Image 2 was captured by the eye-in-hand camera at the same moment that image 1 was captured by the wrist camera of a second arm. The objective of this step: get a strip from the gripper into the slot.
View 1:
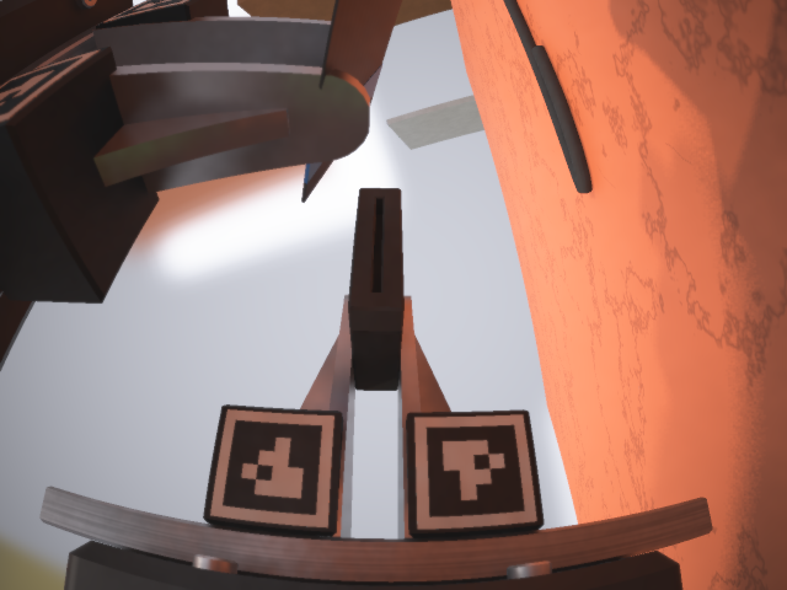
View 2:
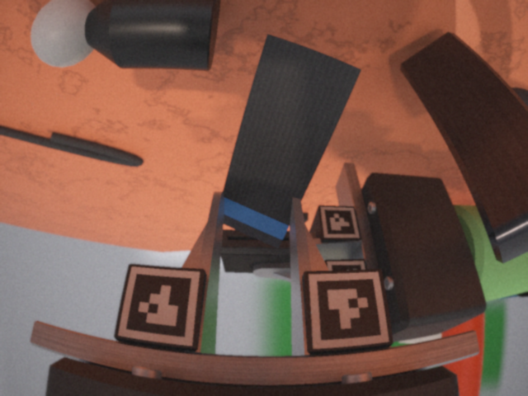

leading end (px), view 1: (337,152)
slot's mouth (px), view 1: (378,238)
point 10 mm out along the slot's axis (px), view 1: (378,185)
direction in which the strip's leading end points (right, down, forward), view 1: [-0.25, 0.41, 0.88]
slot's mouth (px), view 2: (258,238)
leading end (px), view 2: (246,234)
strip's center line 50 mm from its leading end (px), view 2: (305,74)
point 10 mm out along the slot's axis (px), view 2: (258,223)
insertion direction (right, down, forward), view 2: [-0.02, 0.61, 0.79]
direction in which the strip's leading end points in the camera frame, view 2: [-0.28, 0.75, 0.60]
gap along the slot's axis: 13.2 mm
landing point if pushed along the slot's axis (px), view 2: (247,253)
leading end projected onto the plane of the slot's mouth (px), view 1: (342,223)
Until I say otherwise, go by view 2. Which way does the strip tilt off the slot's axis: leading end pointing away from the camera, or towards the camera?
towards
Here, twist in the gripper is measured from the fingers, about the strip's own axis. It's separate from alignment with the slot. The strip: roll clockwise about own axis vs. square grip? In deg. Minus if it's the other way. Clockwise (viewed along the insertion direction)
17
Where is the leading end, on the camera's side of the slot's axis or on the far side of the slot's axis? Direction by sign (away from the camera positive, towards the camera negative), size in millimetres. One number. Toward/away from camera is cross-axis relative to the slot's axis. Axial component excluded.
-5.8
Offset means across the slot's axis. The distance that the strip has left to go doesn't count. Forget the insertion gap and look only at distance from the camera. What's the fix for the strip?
Move it away from the camera.
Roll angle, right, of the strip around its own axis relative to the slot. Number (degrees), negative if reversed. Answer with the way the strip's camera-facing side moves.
-19
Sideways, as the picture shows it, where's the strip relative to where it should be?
Too far left
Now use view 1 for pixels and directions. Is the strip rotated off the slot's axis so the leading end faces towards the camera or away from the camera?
away
